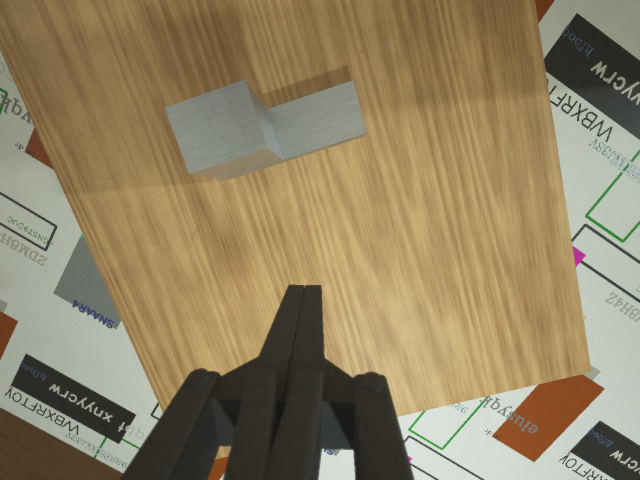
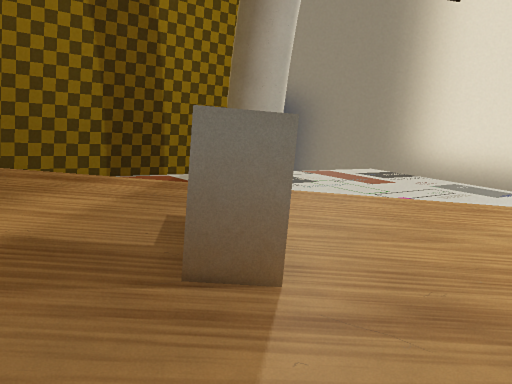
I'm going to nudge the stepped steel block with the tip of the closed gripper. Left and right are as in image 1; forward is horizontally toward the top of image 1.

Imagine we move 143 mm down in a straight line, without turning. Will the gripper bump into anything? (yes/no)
yes
